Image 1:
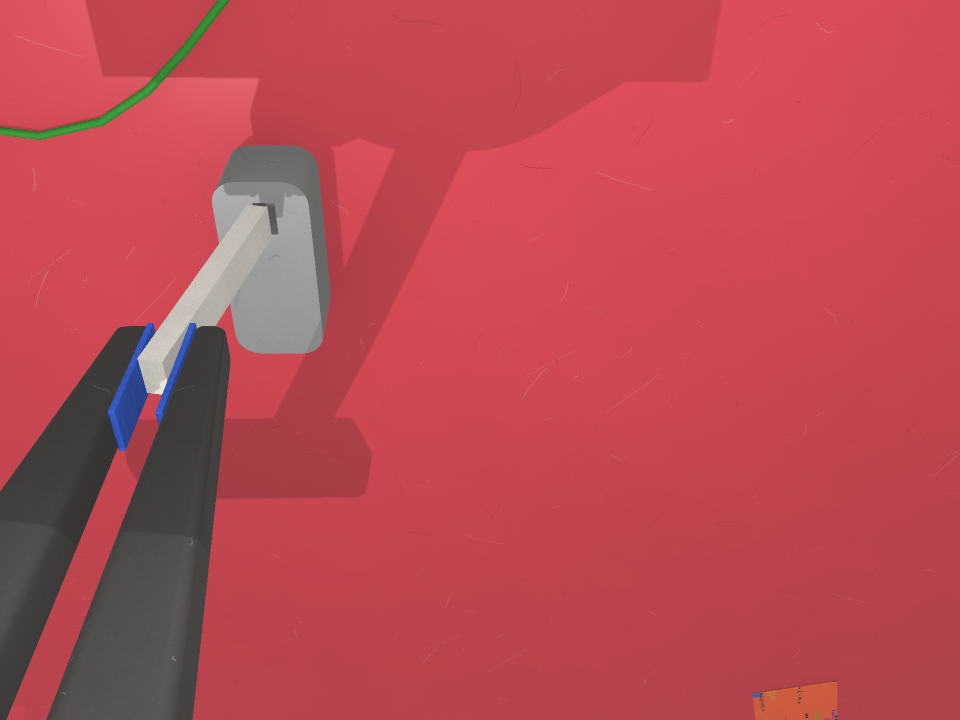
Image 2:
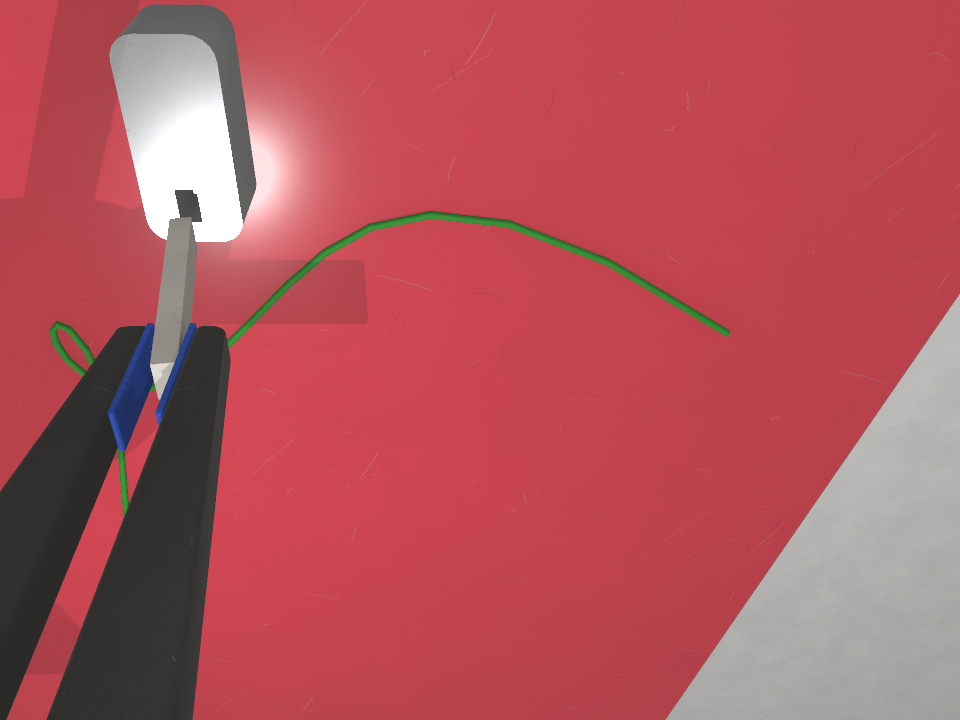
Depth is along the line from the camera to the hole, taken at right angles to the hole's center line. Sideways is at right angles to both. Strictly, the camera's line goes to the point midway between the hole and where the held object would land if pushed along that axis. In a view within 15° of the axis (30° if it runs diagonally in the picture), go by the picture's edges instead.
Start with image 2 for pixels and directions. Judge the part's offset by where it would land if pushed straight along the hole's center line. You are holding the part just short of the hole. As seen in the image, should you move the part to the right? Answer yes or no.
No
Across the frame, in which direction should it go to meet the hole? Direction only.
left
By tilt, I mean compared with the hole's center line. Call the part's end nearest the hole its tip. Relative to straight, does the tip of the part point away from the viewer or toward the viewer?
away
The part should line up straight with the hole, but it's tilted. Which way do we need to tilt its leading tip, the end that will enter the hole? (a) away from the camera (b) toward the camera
b
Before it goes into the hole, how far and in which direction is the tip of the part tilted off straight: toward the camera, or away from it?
6° away from the camera
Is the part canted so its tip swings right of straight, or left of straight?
Left
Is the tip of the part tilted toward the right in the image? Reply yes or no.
no
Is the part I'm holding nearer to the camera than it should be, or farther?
It's farther than it should be.
